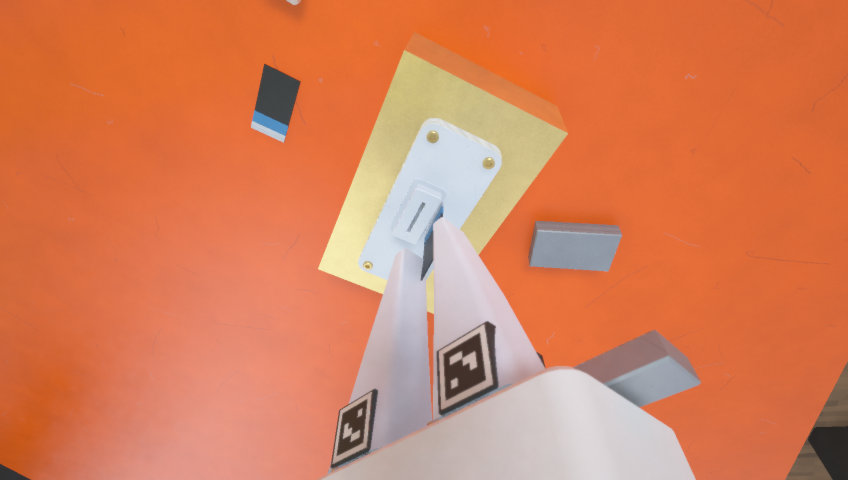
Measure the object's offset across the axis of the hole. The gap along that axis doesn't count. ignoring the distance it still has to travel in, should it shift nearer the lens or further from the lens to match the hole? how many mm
further from the lens, 2.9 mm
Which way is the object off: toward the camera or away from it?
Toward the camera, 2.9 mm.
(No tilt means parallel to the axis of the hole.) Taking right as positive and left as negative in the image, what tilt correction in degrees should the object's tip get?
2°
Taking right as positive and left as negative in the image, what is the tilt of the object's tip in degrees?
-2°
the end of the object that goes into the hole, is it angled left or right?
left
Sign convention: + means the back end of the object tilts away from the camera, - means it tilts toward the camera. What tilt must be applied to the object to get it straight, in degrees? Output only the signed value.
+8
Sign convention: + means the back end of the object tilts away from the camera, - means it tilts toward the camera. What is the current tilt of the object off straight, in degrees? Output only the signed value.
-8
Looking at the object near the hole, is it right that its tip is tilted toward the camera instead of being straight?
No
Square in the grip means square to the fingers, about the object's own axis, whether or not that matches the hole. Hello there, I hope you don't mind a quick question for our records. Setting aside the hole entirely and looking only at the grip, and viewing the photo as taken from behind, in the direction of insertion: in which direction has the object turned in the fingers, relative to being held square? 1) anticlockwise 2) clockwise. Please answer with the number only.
1
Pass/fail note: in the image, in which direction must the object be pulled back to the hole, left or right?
Left
